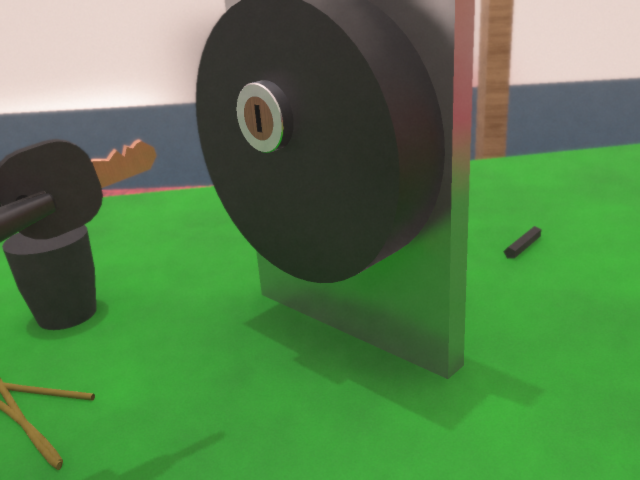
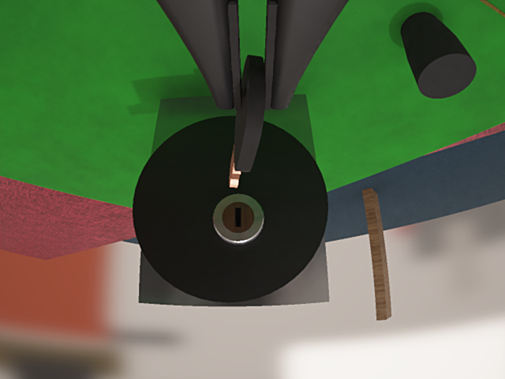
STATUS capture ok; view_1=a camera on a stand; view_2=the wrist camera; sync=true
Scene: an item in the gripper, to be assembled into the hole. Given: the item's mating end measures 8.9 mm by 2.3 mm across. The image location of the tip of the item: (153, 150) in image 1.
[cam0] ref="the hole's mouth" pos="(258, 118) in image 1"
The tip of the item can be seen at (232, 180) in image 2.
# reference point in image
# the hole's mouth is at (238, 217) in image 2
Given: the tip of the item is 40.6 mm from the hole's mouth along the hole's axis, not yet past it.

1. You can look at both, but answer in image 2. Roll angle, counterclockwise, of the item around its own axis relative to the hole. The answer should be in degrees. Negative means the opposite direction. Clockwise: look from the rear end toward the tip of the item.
-1

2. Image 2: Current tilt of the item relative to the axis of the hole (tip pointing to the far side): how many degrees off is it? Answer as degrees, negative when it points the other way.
-6

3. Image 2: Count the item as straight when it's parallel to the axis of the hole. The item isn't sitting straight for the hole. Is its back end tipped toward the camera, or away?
Away

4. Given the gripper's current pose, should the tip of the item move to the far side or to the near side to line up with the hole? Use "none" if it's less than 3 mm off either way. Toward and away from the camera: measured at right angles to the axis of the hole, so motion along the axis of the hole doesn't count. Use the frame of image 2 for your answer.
none

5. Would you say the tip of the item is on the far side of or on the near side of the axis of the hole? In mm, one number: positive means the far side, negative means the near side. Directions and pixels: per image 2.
0.8
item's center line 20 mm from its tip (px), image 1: (88, 175)
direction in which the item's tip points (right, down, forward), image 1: [0.79, -0.41, 0.45]
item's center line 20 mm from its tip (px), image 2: (241, 141)
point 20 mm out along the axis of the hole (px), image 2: (235, 203)
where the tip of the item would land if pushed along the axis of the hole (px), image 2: (238, 215)
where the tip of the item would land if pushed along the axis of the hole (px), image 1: (258, 121)
